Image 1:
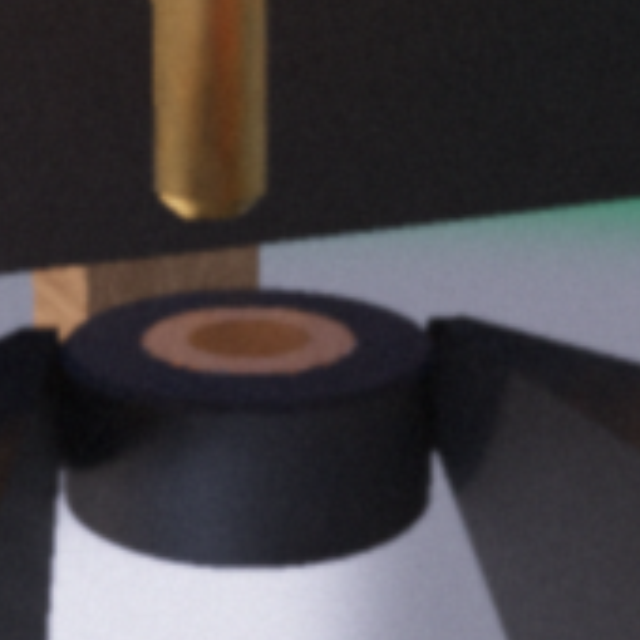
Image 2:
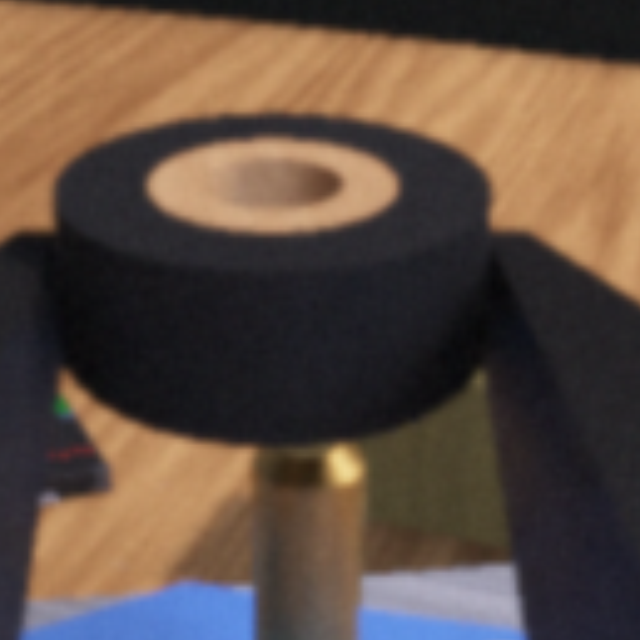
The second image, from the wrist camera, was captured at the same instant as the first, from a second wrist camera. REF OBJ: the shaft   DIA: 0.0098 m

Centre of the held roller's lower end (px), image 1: (248, 337)
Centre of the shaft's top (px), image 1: (211, 211)
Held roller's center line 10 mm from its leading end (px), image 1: (248, 441)
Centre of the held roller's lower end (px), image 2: (272, 349)
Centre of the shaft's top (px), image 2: (308, 440)
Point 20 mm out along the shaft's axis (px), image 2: (310, 226)
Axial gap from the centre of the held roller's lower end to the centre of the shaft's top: 10.8 mm
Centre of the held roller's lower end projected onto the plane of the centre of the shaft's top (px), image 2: (272, 464)
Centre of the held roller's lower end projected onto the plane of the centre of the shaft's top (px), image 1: (248, 220)
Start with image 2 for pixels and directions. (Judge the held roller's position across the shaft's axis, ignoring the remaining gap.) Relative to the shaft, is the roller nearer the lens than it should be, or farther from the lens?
Nearer
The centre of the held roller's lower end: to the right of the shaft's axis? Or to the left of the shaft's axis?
Left
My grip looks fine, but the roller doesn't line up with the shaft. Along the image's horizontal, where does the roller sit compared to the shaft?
To the left of it.
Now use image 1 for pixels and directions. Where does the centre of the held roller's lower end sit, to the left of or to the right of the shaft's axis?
Right
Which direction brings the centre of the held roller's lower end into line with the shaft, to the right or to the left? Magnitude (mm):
3.3 mm left
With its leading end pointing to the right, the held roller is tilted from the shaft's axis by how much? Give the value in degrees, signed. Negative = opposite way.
0
